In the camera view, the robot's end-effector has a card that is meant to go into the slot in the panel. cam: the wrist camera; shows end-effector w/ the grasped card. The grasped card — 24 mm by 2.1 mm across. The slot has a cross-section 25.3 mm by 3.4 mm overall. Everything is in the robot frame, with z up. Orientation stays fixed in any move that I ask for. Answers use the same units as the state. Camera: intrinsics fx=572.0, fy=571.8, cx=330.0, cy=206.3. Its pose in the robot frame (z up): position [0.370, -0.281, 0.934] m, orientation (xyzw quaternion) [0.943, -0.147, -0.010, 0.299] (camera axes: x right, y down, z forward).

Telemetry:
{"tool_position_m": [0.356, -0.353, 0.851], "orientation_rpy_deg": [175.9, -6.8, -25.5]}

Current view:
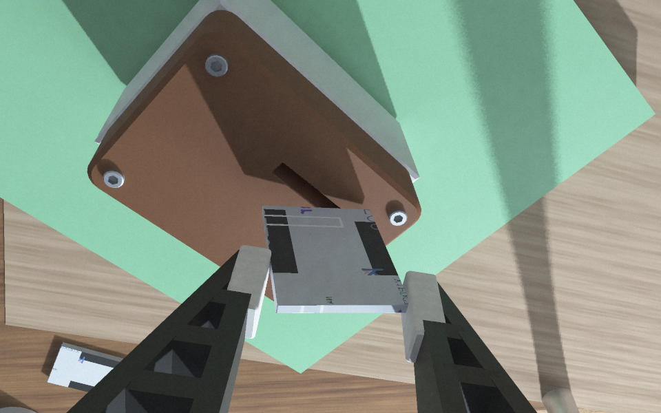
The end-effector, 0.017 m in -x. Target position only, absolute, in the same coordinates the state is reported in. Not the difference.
[0.339, -0.353, 0.851]
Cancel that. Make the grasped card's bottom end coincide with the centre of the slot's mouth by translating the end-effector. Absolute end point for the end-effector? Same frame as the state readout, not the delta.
[0.357, -0.352, 0.849]
